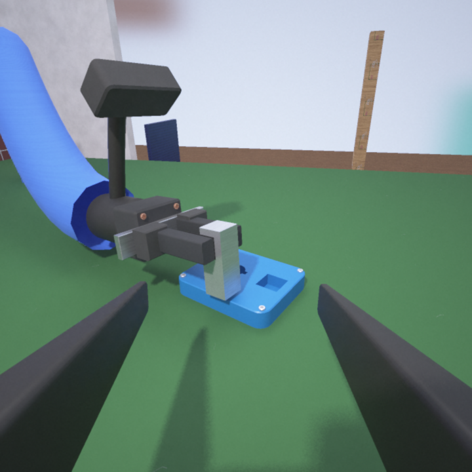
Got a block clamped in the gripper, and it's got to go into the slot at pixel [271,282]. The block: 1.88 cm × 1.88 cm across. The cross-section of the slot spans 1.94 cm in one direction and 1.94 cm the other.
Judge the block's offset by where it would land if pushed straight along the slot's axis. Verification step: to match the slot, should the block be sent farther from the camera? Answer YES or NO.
YES
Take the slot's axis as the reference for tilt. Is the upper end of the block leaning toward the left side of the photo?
Yes
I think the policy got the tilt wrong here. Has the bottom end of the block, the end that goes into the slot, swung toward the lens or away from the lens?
toward
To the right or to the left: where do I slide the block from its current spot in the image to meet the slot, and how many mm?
To the right, 37.9 mm
